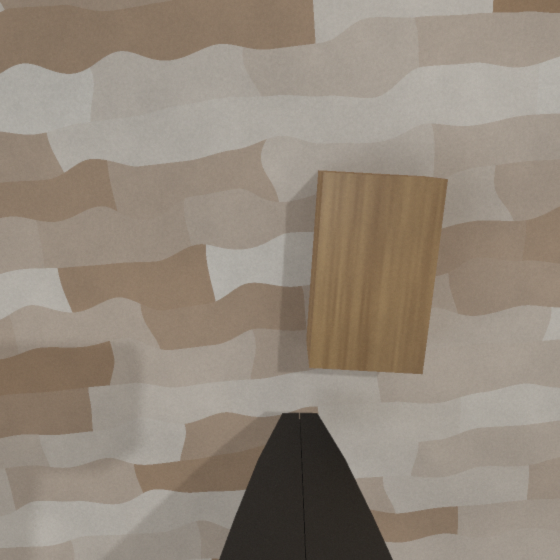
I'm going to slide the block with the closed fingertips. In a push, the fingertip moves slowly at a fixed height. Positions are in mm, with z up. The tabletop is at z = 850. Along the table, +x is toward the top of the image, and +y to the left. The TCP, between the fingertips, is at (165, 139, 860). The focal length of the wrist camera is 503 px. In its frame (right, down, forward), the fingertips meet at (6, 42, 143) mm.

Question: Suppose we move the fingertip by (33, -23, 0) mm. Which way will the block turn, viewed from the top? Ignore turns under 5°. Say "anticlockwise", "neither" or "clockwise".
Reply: anticlockwise
